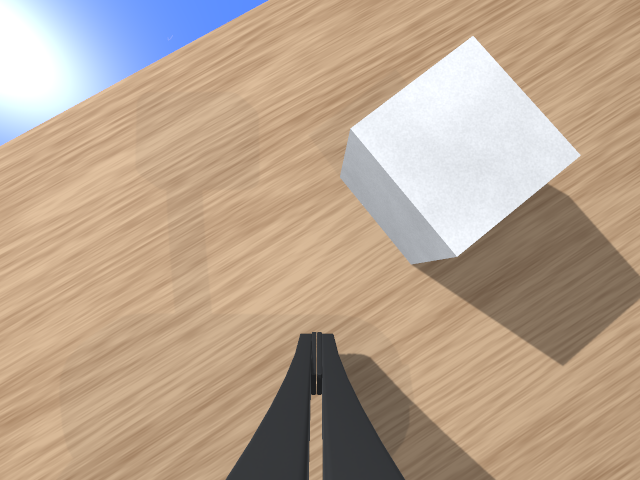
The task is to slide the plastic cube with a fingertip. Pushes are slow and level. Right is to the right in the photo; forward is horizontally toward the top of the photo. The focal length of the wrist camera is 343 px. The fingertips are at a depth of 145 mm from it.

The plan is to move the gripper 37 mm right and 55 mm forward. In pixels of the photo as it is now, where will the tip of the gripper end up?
(401, 213)

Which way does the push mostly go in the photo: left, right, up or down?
up

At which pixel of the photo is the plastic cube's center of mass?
(437, 168)

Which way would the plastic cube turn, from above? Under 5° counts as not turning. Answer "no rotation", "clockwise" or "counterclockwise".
no rotation

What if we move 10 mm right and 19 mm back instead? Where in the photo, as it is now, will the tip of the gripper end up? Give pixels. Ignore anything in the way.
(341, 388)
